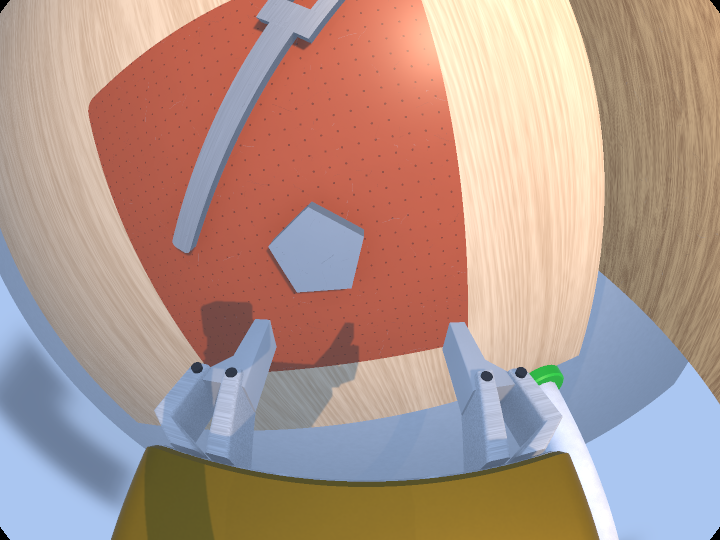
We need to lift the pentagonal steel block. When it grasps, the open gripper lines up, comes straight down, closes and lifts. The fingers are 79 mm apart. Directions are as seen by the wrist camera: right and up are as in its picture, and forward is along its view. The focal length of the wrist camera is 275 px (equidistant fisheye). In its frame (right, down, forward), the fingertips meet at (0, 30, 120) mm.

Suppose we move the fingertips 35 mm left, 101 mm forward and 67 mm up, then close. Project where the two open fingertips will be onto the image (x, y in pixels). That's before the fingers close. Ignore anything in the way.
(270, 224) and (364, 224)

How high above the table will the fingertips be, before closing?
12 mm

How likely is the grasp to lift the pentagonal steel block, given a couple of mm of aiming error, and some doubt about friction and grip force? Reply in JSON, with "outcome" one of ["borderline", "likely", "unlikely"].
{"outcome": "borderline"}
